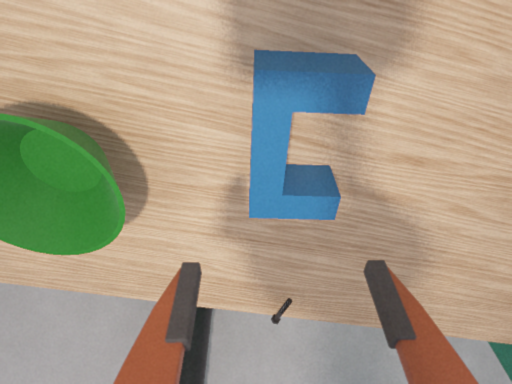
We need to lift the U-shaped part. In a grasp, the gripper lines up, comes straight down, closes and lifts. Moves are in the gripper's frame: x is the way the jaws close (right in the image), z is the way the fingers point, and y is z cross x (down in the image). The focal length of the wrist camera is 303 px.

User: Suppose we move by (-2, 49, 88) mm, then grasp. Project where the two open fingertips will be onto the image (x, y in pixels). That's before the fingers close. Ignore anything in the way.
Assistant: (222, 207) and (309, 206)

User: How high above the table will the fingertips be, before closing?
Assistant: 21 mm

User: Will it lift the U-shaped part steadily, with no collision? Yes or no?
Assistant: No
